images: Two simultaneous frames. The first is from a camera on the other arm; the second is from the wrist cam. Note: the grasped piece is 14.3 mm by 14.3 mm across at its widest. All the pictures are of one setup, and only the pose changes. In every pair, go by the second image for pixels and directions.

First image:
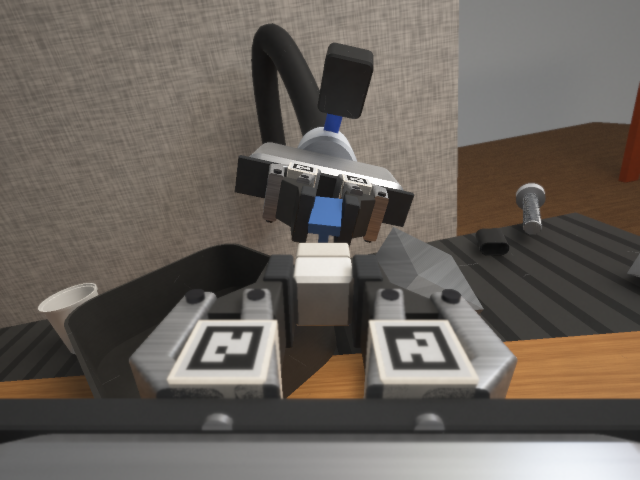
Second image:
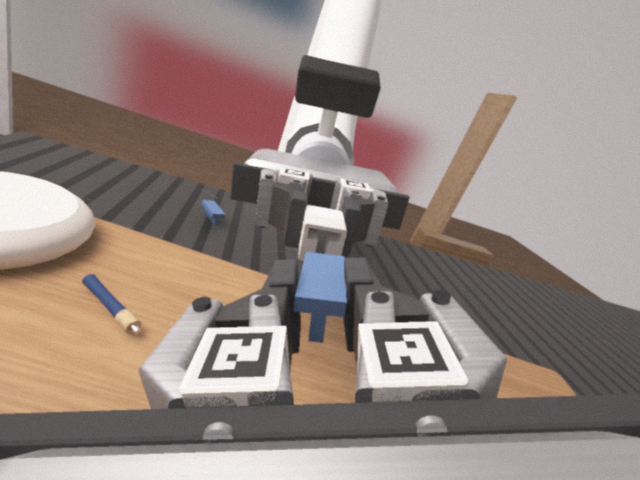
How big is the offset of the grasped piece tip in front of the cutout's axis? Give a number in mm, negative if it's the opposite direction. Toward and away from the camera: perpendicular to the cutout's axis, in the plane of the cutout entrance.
0.0
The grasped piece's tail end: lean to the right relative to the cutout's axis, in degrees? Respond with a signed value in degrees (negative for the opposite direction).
-3
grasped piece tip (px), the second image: [323, 271]

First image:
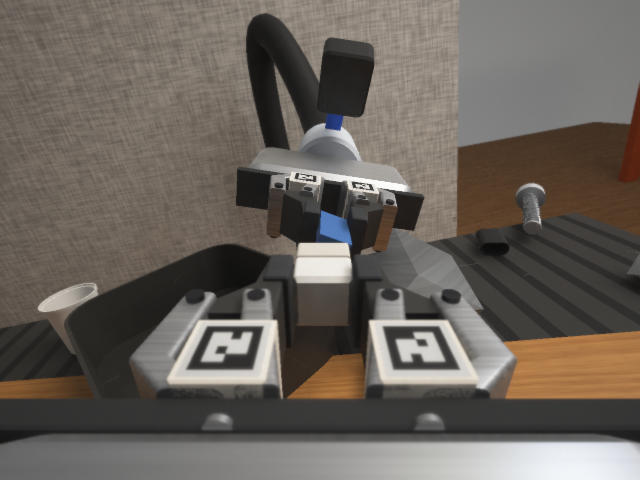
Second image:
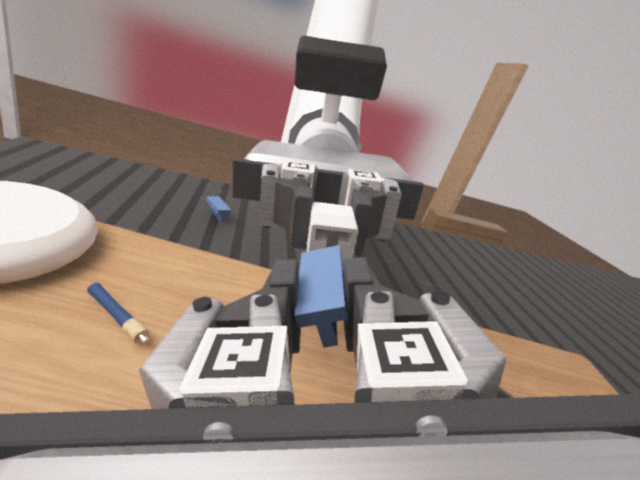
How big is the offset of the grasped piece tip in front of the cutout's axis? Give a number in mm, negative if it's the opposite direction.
-1.2
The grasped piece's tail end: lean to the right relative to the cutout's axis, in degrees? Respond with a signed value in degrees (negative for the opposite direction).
-1
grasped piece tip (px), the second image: [324, 264]

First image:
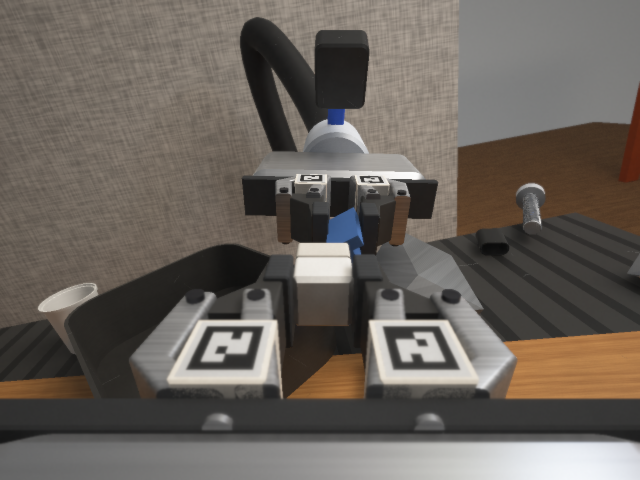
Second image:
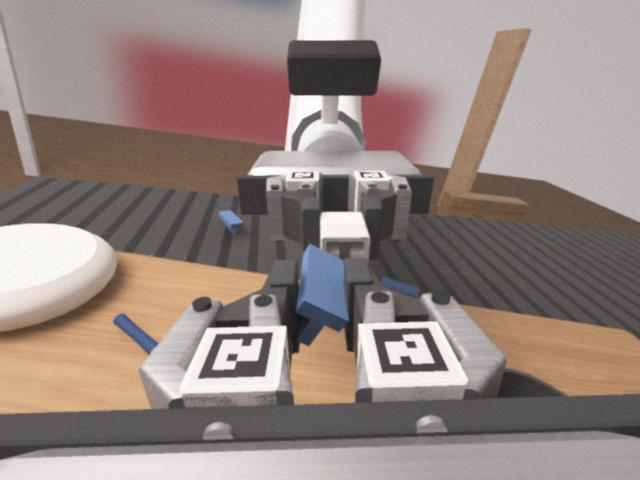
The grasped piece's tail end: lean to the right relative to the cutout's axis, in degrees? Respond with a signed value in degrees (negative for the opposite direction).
-2
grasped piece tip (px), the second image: [317, 266]
